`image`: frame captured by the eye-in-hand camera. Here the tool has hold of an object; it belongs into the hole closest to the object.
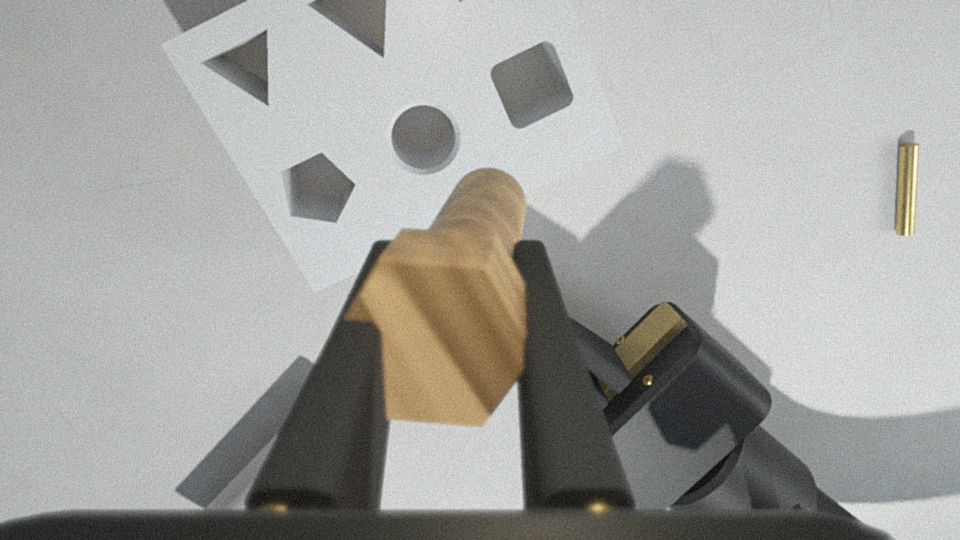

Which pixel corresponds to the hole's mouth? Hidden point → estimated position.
[423, 138]

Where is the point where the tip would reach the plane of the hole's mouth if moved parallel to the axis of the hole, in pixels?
[462, 143]

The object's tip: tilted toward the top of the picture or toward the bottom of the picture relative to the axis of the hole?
Down

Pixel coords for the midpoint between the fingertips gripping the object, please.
[458, 265]

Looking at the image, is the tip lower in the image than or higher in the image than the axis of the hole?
Lower

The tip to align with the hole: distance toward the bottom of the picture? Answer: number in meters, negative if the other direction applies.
-0.002

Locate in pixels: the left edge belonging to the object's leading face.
[451, 203]

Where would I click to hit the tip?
[488, 204]

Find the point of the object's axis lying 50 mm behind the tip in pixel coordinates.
[465, 262]

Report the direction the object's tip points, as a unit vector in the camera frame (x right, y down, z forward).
[0.11, -0.35, 0.93]

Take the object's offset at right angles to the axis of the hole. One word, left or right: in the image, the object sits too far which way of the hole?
right

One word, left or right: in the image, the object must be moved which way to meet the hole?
left

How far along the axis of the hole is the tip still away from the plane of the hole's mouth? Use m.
Unclear when looking along the axis: about 0.068 to 0.097 m. A side view would help.

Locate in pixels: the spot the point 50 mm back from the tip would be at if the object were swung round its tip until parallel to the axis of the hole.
[515, 268]

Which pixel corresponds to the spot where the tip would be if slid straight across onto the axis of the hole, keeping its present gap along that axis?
[433, 199]

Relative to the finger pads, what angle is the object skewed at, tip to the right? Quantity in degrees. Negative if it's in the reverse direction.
6.5

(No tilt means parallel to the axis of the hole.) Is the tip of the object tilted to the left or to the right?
The tip is tilted to the right.

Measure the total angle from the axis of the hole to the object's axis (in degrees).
12.9°
